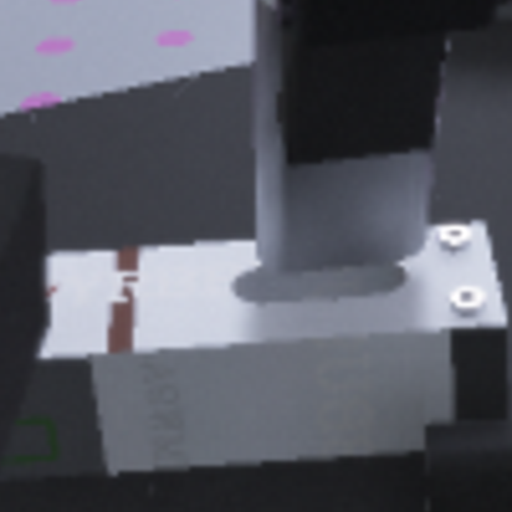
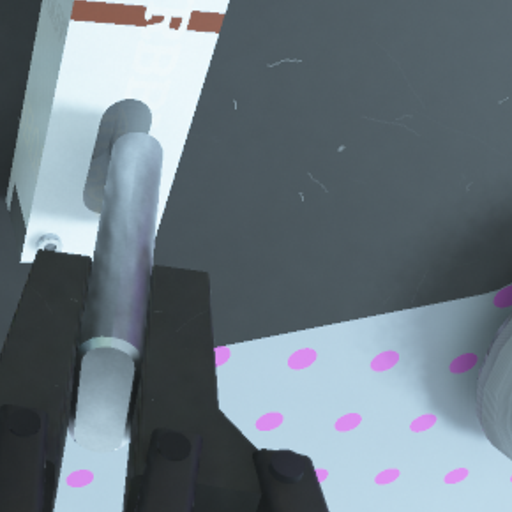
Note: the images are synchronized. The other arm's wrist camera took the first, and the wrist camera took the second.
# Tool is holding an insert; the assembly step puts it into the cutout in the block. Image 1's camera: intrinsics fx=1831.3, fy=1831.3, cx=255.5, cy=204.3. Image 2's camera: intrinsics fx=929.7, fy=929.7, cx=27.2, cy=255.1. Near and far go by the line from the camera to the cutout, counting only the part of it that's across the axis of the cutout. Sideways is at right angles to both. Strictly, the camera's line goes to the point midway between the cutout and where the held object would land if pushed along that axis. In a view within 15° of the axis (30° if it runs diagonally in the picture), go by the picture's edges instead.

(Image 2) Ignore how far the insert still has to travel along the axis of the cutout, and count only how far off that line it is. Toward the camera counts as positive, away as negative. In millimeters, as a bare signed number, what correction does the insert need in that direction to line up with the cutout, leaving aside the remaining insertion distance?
5.2
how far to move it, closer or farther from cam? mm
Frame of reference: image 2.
closer, 5.2 mm
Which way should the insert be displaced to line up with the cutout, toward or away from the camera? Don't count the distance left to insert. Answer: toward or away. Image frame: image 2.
toward
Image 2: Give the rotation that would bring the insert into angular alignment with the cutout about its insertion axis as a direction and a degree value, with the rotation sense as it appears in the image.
clockwise 7.3 deg
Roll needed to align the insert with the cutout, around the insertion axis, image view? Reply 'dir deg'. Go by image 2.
cw 7.3
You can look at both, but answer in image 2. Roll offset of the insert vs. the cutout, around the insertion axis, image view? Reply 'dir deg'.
ccw 7.3
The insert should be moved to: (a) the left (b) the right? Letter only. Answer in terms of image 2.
a
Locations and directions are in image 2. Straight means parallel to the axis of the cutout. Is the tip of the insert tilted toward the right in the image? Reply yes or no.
yes
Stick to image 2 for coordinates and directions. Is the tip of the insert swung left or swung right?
It's swung right.
